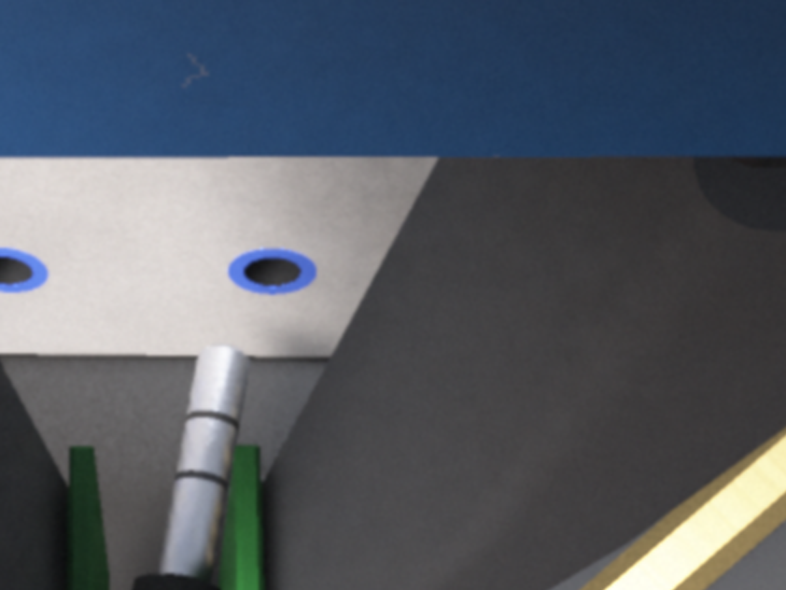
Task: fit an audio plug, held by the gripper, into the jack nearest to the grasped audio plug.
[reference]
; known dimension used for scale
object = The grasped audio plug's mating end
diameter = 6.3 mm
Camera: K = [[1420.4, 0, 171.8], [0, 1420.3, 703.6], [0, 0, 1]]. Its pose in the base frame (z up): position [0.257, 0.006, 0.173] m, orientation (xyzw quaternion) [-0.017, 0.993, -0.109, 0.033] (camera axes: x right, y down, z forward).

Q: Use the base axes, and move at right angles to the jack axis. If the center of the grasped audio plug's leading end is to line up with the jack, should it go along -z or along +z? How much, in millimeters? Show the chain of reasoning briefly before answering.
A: Move right ≈ 5.1 mm, along [-1.00, 0.00, -0.03]
Move farther from the camera ≈ -6.5 mm, along [0.03, 0.00, -1.00]
z: 5.1 × -0.03 + -6.5 × -1.0 = 6.3 mm
=> 6.3 mm +z
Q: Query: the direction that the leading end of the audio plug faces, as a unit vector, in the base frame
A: [-0.14, -0.99, 0.00]
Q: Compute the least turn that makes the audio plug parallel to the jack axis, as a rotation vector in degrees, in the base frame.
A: [0, 0, 8]
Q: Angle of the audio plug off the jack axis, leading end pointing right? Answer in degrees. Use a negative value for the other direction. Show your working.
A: Leading end at (226, 352)
20 mm back along its center line: (196, 508)
If it were straight, that would be at (220, 511)
The difference has a component of 23.7 px left
At about 8.61 px/mm, that's 23.7 / 8.61 = 2.8 mm
Its tail end leans asin(2.8 / 20) = 8° that way, so its leading end points right
=> +8
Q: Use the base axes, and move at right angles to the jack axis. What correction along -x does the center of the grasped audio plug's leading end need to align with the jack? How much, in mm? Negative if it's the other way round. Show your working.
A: Move right ≈ 5.1 mm, along [-1.00, 0.00, -0.03]
Move farther from the camera ≈ -6.5 mm, along [0.03, 0.00, -1.00]
x: 5.1 × -1.0 + -6.5 × 0.03 = -5.3 mm
=> +5.3
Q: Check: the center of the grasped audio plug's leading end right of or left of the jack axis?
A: left
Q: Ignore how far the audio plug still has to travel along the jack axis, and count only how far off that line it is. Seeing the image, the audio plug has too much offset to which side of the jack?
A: The left
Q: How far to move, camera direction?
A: 6.5 mm toward the camera.
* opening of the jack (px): (272, 271)
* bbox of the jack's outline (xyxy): [243, 256, 301, 286]
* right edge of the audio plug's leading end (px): (244, 354)
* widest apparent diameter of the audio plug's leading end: 37 px
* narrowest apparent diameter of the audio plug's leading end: 17 px
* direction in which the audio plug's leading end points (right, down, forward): [0.18, -0.96, 0.20]
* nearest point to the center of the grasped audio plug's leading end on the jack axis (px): (270, 327)
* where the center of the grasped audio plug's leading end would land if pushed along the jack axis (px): (228, 298)
